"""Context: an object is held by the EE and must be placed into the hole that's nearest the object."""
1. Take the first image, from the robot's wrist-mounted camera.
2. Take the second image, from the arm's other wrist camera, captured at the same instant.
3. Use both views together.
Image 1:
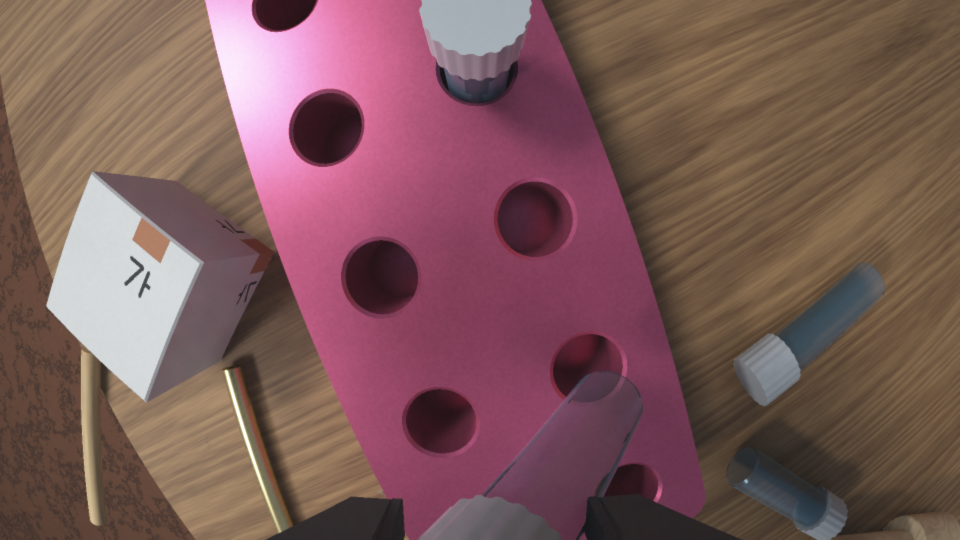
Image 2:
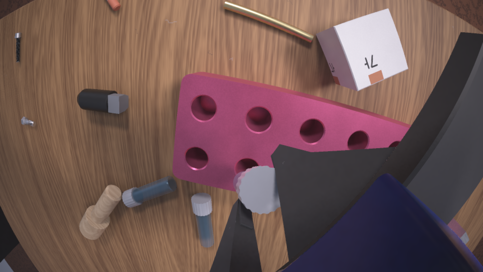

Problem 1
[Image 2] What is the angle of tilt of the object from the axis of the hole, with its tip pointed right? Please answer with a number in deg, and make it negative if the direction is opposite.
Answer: -7
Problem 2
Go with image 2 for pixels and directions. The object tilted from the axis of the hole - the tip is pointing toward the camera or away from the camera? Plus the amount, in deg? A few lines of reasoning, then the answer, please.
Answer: Tip at (244, 182)
50 mm back along its center line: (260, 188)
If it were straight, that would be at (237, 244)
The difference has a component of 46.3 px toward the camera
At about 1.91 px/mm, that's 46.3 / 1.91 = 24.2 mm
Its back end leans asin(24.2 / 50) = 29° that way, so its tip points away from the camera
Answer: Away, 29°
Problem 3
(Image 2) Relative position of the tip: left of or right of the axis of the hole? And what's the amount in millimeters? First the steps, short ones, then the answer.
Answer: Tip at (244, 182), hole at (247, 169)
Gap along the axis ≈ 18.0 mm
Pushed straight in, it lands at (245, 168)
Its miss has a component of 1.3 px left
Scale that way ≈ 1.49 px/mm
Offset = 1.3 / 1.49 = 0.9 mm
Answer: Left, 0.9 mm
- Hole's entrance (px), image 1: (589, 370)
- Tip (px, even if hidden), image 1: (608, 402)
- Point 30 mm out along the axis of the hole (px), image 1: (627, 422)
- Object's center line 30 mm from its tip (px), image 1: (548, 494)
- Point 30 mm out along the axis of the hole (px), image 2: (244, 194)
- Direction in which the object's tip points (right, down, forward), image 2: [-0.11, 0.16, 0.98]
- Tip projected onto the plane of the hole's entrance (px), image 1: (588, 374)
